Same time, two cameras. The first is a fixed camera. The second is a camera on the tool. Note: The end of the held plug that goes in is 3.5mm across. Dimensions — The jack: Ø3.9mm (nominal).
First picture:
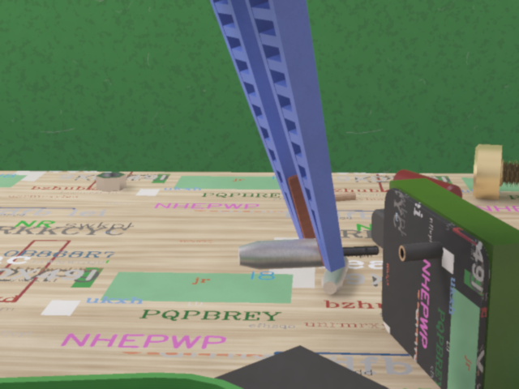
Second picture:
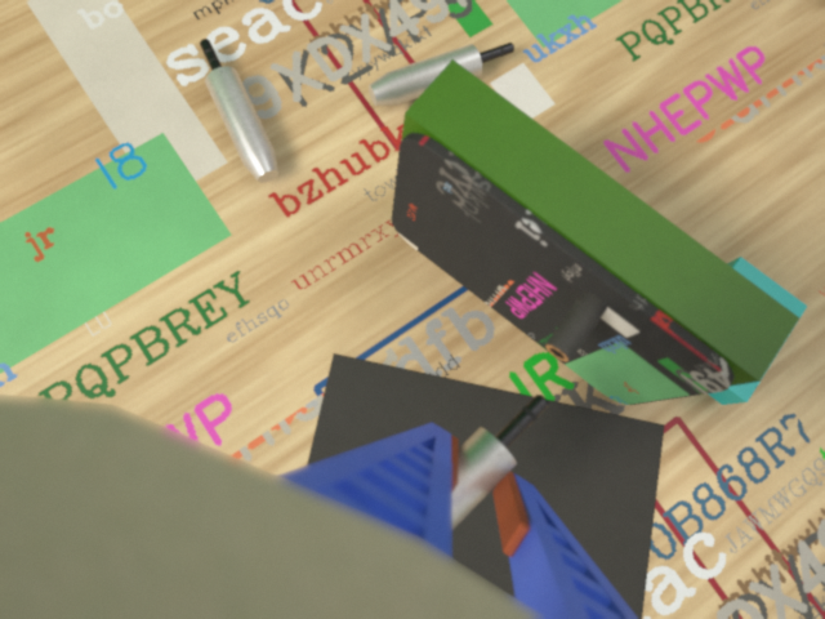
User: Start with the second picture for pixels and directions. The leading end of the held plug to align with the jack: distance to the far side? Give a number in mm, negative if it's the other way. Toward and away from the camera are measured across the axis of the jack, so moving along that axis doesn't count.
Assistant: +2.5
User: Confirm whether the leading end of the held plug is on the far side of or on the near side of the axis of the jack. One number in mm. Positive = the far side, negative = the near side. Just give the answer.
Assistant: -2.5
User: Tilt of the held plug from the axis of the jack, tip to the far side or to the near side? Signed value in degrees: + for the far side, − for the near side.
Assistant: +1
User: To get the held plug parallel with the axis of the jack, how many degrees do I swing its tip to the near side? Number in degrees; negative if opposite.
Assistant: +1
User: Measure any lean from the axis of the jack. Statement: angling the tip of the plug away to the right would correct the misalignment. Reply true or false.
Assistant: false
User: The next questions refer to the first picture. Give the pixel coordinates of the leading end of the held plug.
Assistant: x=378, y=250
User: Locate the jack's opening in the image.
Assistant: x=402, y=253
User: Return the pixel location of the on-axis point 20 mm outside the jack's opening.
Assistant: x=350, y=257
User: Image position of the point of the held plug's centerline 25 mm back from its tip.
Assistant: x=309, y=253
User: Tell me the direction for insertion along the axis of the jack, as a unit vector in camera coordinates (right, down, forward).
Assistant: [0.97, -0.07, 0.22]
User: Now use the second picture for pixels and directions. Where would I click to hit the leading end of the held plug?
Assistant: x=544, y=398
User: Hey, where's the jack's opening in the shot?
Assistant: x=557, y=353
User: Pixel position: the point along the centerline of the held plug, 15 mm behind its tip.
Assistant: x=494, y=449
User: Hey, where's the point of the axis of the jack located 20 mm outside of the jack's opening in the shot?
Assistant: x=504, y=426
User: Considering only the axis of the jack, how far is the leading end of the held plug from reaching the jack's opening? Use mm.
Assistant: 10.6 mm
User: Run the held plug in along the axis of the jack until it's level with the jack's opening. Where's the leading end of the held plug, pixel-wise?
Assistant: x=572, y=359
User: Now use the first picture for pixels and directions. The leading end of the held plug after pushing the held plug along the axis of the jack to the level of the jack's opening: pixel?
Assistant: x=405, y=247
